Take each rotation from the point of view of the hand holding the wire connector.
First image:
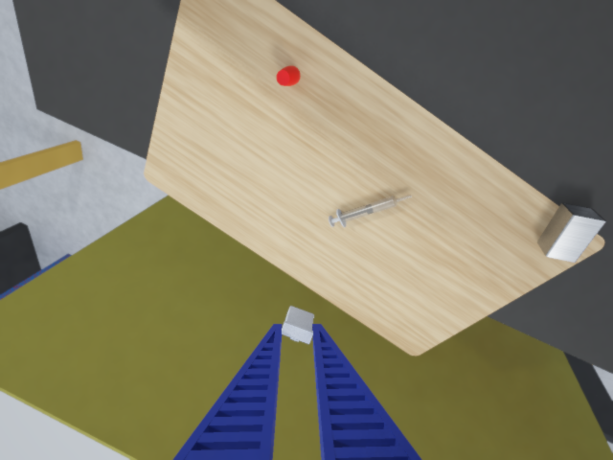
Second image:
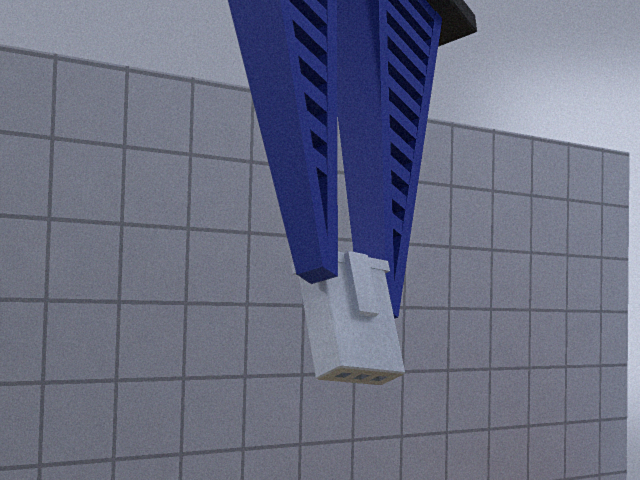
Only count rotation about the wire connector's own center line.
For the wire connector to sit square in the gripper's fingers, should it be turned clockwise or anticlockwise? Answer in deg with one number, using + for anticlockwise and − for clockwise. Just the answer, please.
19

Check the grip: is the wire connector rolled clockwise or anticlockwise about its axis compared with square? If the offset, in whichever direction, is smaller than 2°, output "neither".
Clockwise
